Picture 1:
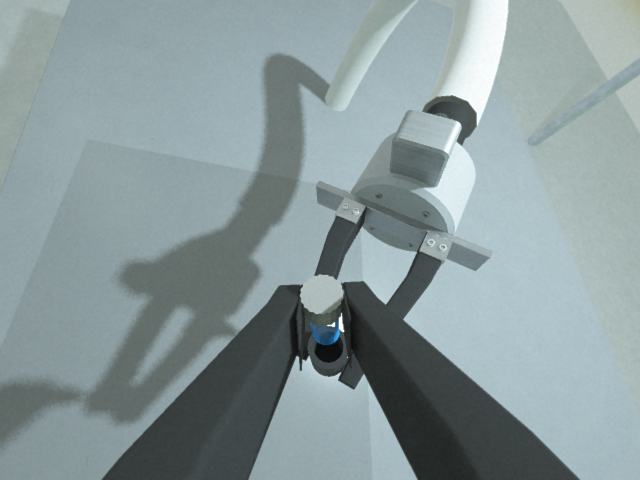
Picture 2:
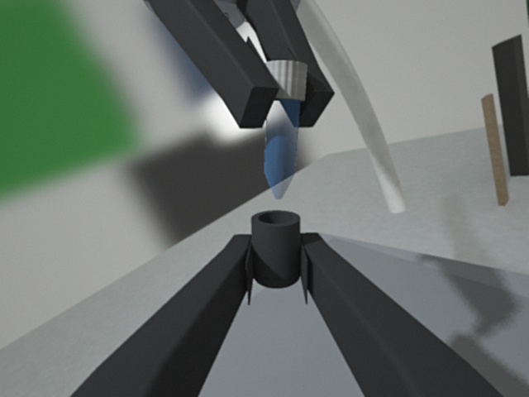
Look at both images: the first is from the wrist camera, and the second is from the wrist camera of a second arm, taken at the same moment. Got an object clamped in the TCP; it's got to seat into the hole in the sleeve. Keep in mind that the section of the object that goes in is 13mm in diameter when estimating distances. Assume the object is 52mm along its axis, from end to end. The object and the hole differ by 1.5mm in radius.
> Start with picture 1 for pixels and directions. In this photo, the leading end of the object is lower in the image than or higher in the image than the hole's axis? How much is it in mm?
Higher, 1.7 mm
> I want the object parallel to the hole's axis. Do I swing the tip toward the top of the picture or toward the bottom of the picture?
Up
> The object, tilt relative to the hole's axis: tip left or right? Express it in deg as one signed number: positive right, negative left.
1.5
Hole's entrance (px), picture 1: [328, 346]
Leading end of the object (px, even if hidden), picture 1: [327, 339]
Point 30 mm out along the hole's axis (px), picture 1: [327, 332]
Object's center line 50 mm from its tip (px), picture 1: [322, 296]
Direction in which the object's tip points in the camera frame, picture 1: [0.04, 0.60, 0.80]
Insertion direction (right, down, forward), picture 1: [0.02, 0.53, 0.85]
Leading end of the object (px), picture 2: [278, 198]
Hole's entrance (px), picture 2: [275, 217]
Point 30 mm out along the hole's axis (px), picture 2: [274, 150]
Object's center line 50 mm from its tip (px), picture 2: [285, 71]
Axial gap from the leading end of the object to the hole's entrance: 9.3 mm
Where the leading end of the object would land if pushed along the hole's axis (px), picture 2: [278, 218]
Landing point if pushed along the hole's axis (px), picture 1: [327, 343]
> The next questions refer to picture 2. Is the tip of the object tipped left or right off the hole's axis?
Left
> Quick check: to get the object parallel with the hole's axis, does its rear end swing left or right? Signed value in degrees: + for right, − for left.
-3.6
